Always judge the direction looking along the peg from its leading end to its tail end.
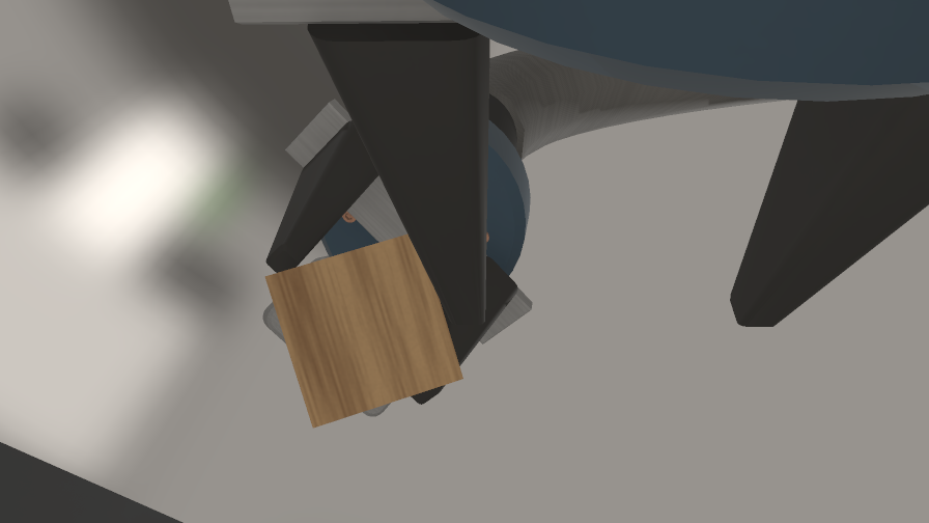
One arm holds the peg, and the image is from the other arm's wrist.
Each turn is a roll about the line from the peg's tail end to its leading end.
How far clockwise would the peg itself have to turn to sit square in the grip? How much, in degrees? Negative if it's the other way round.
-28.7

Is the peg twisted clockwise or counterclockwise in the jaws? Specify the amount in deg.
clockwise, 28.7°
